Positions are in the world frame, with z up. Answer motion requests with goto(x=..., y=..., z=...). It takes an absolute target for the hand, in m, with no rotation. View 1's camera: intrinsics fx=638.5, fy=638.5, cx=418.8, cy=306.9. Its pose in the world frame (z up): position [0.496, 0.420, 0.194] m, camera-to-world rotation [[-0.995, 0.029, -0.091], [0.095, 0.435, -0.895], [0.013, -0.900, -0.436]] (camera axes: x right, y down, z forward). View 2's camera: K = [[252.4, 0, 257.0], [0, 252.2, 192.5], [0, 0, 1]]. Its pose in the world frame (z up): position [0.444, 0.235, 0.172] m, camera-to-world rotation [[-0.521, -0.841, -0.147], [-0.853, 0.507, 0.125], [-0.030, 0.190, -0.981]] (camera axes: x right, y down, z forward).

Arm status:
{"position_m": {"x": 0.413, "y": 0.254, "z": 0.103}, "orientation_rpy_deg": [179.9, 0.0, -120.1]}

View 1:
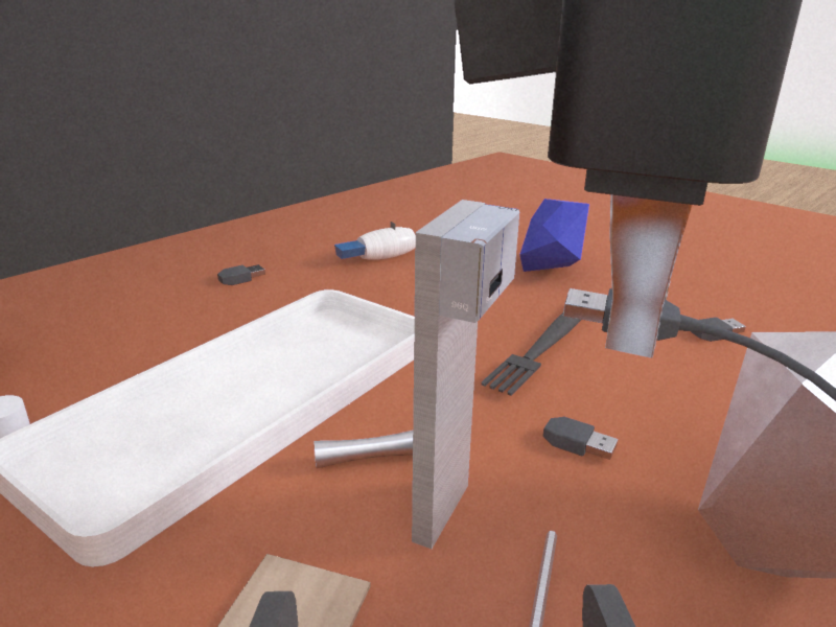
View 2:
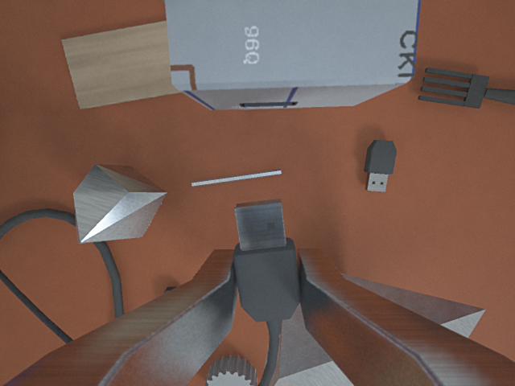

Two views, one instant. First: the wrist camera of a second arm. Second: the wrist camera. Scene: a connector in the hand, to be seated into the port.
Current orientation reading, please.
[179.9, 0.0, -120.1]
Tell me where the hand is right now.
{"x": 0.413, "y": 0.254, "z": 0.103}
